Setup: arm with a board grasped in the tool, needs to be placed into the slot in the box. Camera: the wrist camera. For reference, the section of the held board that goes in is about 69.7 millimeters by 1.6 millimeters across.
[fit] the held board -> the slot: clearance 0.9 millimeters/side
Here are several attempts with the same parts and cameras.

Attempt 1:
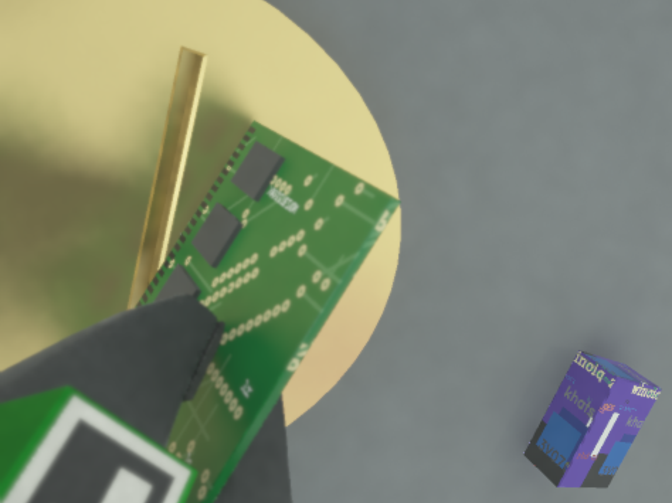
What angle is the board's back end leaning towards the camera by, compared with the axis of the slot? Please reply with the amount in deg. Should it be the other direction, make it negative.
1.4
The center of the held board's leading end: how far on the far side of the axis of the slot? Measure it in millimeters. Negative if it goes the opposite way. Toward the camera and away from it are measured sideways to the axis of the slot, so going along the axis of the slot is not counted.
7
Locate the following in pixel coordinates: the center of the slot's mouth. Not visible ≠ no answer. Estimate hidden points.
[156, 231]
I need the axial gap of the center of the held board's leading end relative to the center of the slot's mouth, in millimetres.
2 mm

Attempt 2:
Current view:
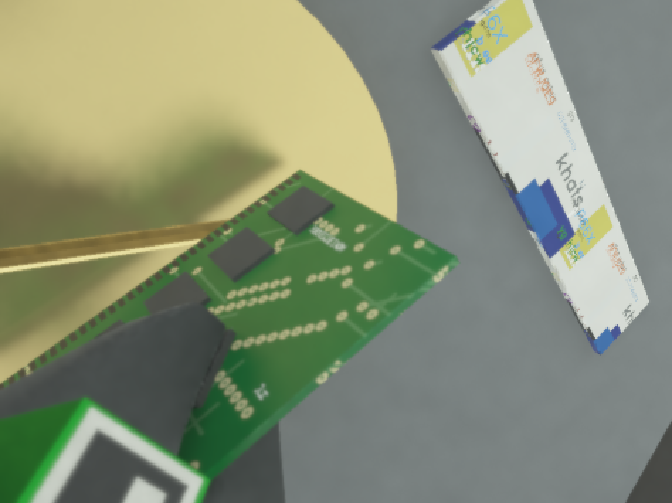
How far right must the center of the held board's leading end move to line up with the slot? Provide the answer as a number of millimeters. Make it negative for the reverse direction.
5
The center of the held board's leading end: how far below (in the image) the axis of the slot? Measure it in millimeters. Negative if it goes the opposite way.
4
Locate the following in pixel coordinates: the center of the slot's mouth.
[178, 235]
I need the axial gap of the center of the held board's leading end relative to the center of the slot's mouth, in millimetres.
6 mm

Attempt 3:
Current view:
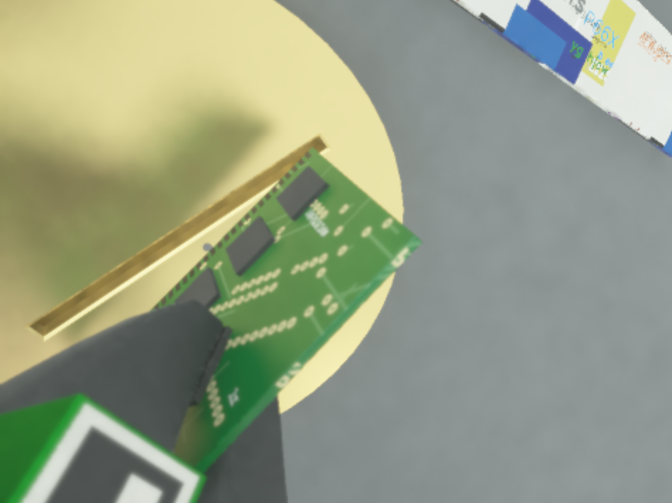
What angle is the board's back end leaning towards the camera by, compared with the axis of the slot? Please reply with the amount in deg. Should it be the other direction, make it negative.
1.5
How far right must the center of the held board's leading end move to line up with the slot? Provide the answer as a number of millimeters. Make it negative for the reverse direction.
3
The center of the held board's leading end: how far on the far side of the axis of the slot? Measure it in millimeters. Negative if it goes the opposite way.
3
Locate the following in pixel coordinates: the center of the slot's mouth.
[191, 230]
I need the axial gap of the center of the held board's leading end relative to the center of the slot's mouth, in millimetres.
13 mm

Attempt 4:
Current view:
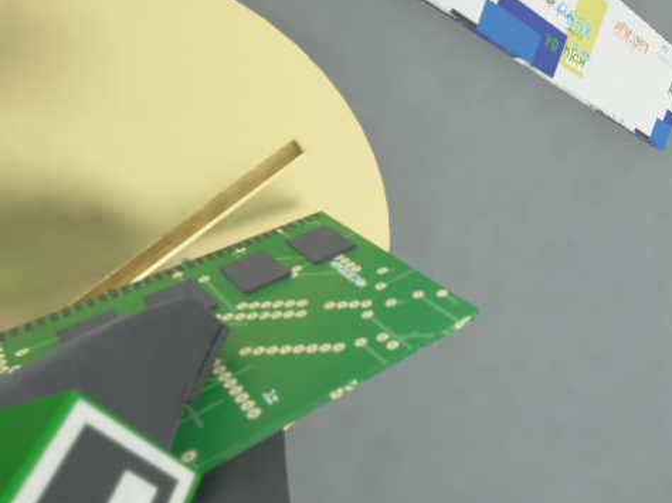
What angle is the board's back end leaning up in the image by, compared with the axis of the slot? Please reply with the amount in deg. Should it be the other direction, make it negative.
-6.5
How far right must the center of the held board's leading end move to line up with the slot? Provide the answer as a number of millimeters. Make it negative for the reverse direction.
3
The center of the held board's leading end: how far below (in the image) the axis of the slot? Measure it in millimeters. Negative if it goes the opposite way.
4
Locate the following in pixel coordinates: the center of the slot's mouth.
[167, 245]
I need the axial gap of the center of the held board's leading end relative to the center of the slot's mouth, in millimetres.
9 mm

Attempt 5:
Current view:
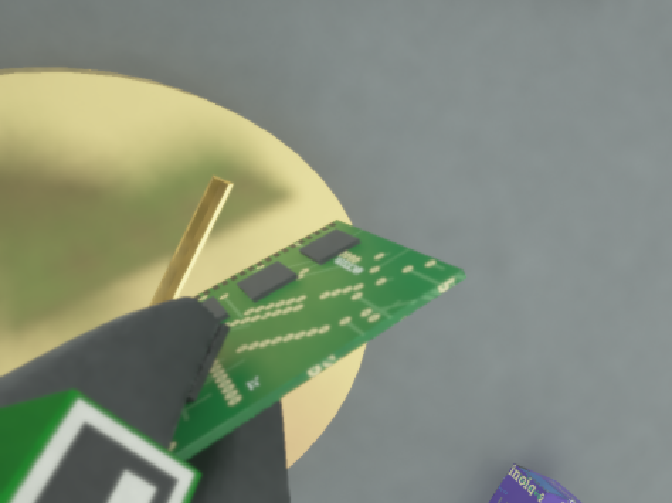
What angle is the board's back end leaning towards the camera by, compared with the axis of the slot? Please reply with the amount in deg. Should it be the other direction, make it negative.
7.8
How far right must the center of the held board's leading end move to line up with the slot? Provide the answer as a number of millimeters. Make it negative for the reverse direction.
-9
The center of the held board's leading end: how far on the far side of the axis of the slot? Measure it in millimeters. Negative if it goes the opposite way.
-7
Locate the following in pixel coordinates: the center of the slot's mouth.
[153, 321]
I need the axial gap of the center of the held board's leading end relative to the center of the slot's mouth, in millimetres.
14 mm

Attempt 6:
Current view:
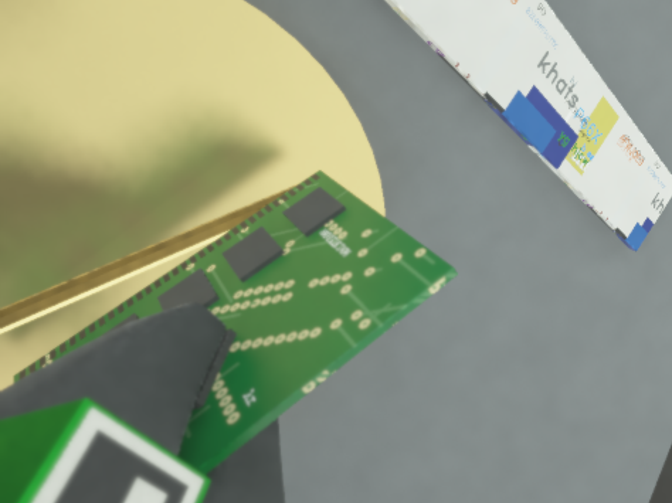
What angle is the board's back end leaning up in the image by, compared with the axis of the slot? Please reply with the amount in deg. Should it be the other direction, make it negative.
-0.7
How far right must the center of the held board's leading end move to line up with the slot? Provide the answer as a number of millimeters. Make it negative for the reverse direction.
0
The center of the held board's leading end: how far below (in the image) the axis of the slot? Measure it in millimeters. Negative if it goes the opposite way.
1
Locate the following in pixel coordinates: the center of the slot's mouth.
[168, 249]
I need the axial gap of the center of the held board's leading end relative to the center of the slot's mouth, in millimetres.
10 mm
